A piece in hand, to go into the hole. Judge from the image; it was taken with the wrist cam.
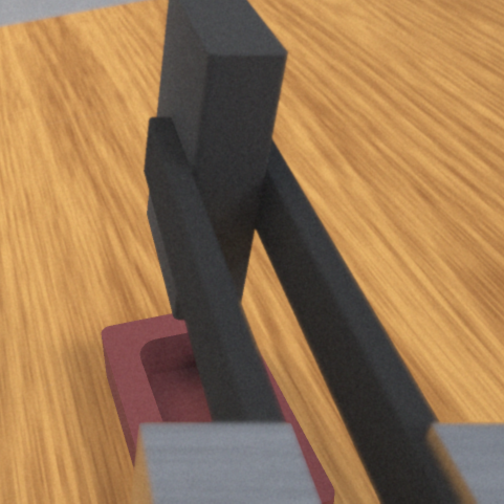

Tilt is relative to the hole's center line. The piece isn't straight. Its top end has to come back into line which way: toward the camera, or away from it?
toward
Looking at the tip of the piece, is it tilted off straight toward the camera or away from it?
Toward
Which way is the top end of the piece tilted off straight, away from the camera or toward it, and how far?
Away from the camera, 2.1 degrees
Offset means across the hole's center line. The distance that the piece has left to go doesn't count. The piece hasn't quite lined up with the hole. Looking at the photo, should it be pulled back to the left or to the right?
It should be pulled back to the right.
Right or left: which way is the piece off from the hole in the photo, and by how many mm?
Left, 1.5 mm
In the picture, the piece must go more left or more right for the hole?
More right
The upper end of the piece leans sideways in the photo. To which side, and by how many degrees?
Right, 8.2°
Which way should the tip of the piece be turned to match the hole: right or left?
Right
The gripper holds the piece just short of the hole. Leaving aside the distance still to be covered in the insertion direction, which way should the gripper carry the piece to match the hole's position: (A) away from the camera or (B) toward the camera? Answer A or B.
A
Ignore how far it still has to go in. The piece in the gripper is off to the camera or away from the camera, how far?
To the camera, 1.7 mm.
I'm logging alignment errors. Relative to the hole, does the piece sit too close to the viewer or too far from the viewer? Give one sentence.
It sits too close to the viewer.
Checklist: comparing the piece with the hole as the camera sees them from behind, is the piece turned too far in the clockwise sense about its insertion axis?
Yes
